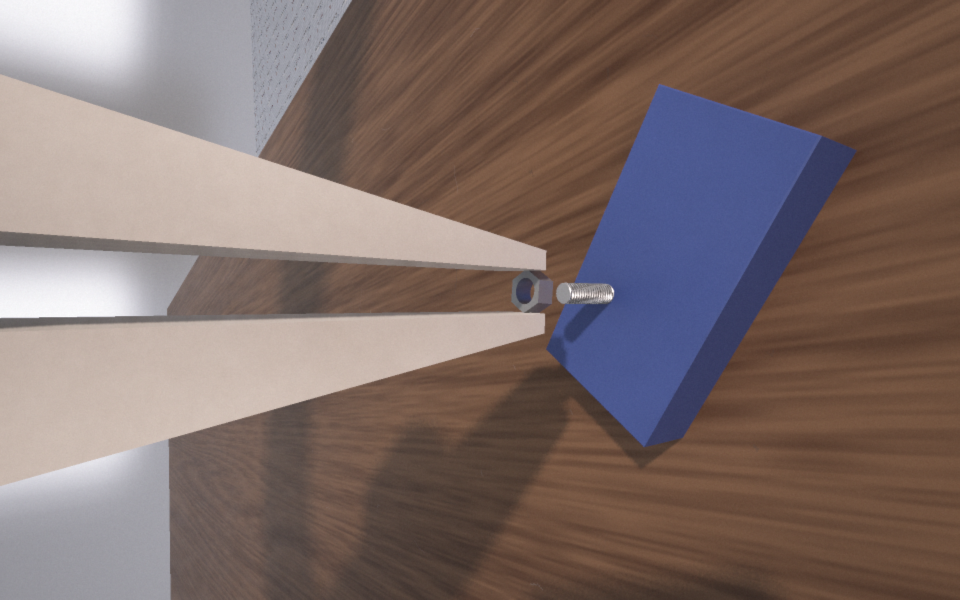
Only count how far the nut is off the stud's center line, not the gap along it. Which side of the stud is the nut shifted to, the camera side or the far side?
The camera side, 3.5 mm.
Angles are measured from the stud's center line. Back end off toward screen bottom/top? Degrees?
Toward screen top, 4°
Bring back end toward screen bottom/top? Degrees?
Toward screen bottom, 4°
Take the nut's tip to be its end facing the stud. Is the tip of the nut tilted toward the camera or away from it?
away
